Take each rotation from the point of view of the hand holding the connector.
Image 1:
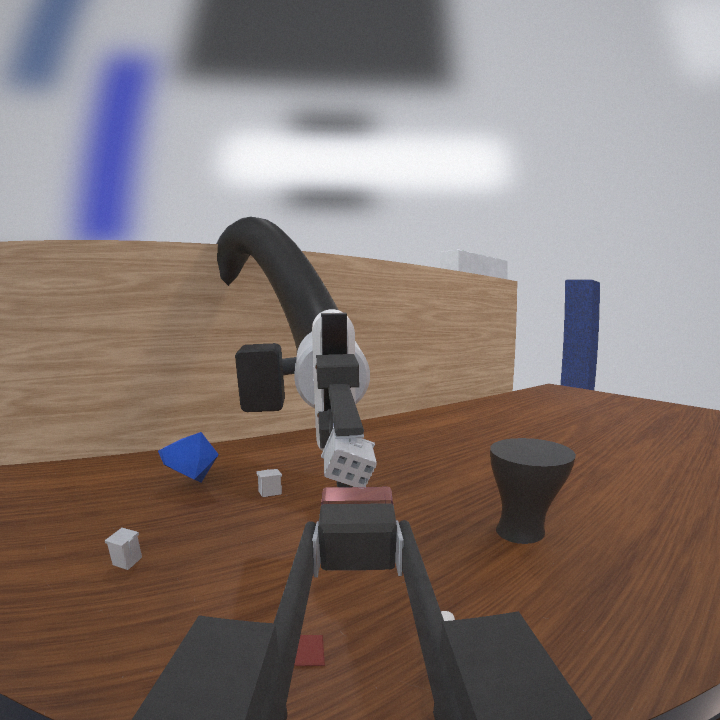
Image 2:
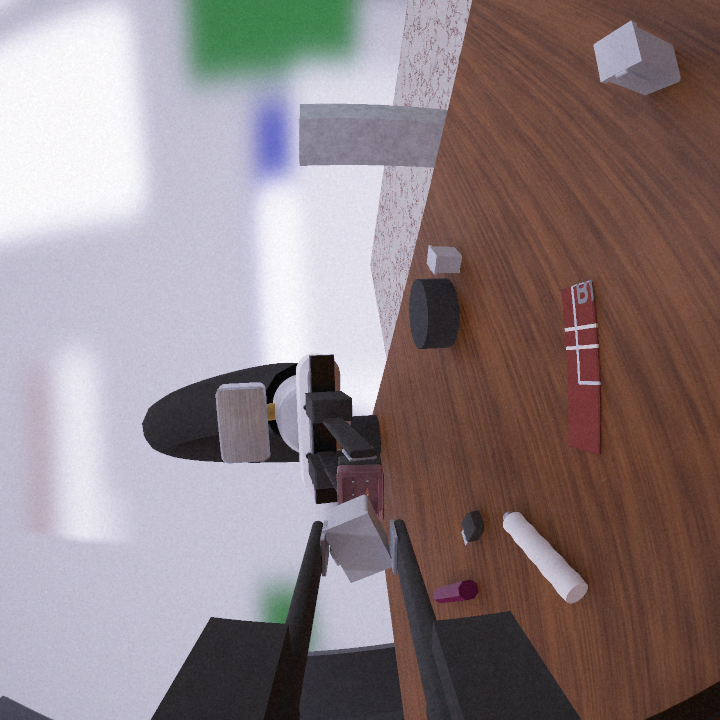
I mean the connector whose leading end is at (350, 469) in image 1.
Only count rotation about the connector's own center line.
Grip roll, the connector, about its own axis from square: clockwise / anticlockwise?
anticlockwise
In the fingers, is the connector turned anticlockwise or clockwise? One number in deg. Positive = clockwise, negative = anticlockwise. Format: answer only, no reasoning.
-23.7
